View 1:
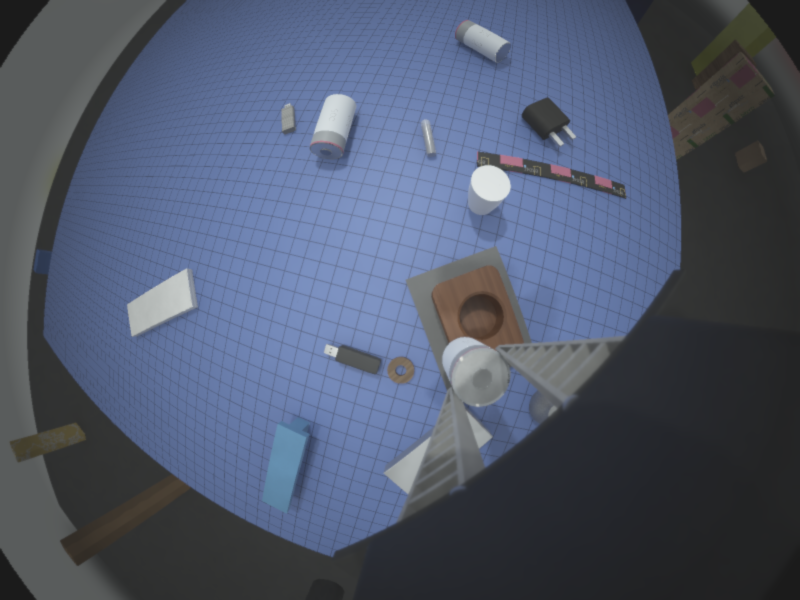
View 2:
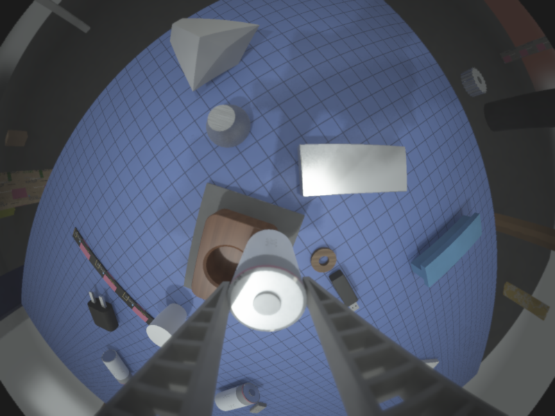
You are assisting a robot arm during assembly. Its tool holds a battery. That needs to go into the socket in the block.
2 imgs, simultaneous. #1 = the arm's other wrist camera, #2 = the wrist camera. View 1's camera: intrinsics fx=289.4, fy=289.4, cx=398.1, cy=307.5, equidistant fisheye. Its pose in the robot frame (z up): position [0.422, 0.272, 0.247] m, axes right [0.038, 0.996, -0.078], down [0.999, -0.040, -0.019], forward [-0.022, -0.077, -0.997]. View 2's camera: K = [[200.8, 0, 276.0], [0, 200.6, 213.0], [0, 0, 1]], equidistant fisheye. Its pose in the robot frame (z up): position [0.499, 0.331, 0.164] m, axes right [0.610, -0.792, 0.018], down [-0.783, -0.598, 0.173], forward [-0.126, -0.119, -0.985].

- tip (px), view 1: [464, 359]
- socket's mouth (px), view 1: [482, 316]
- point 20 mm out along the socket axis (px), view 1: [488, 317]
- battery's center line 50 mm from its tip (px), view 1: [477, 373]
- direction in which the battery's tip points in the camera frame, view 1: [0.07, 0.01, 1.00]
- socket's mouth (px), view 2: [227, 269]
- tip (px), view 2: [269, 252]
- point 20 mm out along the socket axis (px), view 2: [221, 282]
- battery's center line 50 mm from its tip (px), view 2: [267, 289]
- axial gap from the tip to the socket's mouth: 3.0 mm
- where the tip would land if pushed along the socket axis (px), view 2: [269, 251]
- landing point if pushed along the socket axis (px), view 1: [463, 358]
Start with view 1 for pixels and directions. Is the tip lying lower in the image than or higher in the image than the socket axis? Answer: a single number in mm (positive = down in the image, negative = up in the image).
+31.3
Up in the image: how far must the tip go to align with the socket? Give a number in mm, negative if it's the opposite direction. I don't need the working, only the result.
+31.3
